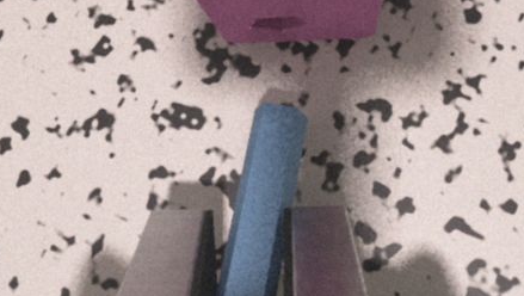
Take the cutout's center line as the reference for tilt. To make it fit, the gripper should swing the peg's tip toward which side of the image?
Left
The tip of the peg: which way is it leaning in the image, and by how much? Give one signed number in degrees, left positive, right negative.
-12°
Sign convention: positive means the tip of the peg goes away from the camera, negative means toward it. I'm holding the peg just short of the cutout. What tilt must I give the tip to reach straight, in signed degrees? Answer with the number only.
-7
